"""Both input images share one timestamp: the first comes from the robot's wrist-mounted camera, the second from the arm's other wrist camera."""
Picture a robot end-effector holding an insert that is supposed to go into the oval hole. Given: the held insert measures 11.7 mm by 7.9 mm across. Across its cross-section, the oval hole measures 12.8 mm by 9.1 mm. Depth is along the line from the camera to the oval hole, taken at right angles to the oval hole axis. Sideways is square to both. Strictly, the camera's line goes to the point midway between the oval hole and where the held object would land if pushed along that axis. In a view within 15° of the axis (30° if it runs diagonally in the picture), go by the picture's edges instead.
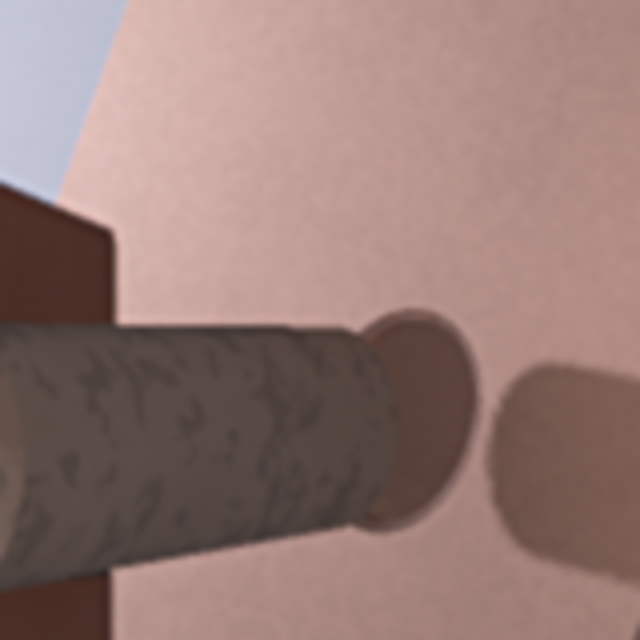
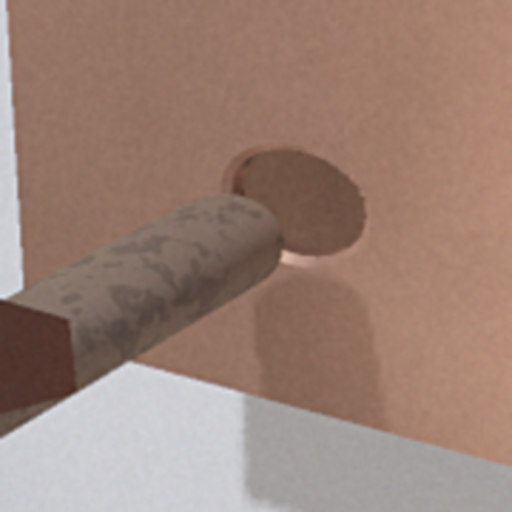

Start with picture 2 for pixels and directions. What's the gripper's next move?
Roll the insert 21 degrees clockwise, as seen from its tail end. Then push it straight in.
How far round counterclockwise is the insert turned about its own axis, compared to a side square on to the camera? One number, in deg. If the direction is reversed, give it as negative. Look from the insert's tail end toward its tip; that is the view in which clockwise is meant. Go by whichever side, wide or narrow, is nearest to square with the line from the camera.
-14
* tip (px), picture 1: x=332, y=427
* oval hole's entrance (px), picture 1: x=396, y=421
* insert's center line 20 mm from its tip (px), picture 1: x=186, y=440
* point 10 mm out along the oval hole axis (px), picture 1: x=335, y=426
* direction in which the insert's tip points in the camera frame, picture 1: [0.41, 0.01, 0.91]
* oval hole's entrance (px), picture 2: x=293, y=205
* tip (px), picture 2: x=222, y=243
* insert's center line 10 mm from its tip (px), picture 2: x=147, y=285
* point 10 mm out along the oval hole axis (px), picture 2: x=225, y=243
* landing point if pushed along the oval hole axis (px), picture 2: x=292, y=204
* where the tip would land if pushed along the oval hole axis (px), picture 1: x=394, y=422
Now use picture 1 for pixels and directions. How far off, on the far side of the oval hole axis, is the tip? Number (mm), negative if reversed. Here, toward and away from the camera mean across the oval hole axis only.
+0.1
